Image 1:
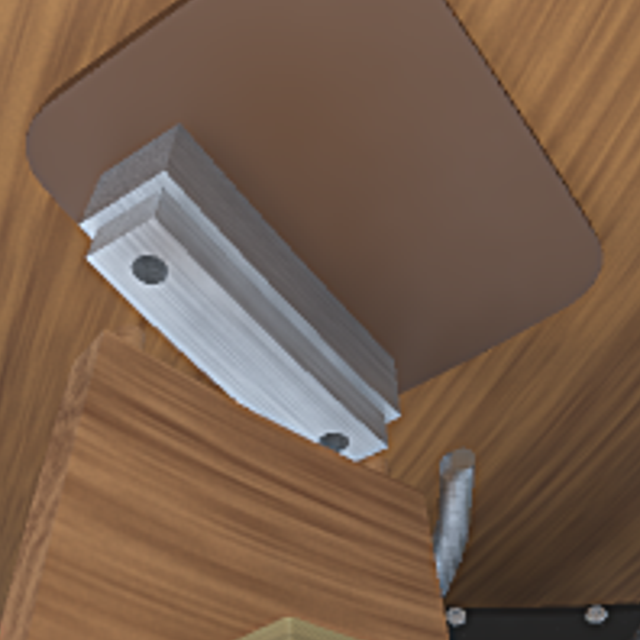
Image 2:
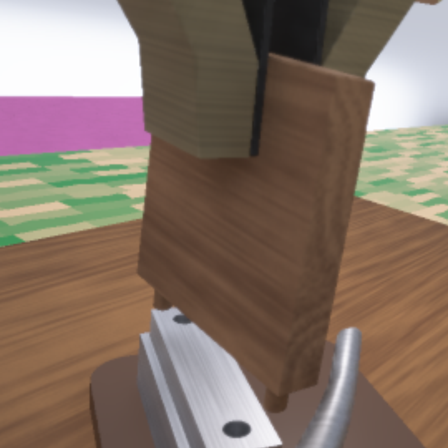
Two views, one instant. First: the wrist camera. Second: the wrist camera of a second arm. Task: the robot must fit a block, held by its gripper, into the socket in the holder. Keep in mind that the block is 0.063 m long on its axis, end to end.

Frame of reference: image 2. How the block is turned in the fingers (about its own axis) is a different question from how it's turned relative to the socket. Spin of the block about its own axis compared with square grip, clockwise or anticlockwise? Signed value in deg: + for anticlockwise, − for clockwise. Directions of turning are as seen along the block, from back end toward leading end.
1
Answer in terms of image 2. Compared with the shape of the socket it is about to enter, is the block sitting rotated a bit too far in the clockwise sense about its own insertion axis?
No
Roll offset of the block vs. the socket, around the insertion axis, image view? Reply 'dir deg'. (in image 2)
ccw 15
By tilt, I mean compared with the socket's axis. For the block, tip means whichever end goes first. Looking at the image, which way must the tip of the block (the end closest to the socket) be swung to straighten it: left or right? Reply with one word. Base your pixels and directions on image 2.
right
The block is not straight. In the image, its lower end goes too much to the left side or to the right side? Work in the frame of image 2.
left
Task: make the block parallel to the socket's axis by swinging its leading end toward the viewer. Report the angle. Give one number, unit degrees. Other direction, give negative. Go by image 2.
-1
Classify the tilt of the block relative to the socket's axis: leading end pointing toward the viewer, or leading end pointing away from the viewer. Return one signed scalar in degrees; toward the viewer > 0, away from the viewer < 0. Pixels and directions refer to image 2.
1
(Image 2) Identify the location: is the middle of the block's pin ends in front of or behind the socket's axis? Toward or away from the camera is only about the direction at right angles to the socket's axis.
In front
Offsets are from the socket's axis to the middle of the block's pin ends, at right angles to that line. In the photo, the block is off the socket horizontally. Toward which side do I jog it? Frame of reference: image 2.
The left side
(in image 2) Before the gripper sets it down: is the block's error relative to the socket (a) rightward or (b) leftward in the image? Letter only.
a
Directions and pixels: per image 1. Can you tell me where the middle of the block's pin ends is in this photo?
[260, 405]
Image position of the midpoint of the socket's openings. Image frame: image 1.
[248, 366]
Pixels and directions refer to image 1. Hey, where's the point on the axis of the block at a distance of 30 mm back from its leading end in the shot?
[257, 571]
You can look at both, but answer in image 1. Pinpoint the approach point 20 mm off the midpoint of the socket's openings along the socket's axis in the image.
[240, 466]
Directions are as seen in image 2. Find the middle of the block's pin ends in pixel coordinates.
[212, 352]
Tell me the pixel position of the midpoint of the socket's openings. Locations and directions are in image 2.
[206, 366]
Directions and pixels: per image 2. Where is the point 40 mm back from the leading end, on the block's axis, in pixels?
[238, 170]
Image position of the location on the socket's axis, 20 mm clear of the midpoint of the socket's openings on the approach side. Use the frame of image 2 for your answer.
[215, 282]
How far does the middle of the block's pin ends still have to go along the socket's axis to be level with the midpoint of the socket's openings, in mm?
5.5 mm
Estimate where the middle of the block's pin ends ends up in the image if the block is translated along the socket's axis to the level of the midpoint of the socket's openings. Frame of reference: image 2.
[210, 375]
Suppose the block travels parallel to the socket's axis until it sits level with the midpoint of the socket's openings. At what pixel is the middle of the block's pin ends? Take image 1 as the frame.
[261, 379]
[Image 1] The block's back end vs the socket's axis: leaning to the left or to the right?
Right
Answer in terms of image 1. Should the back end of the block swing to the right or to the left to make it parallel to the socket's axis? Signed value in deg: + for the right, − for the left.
-2
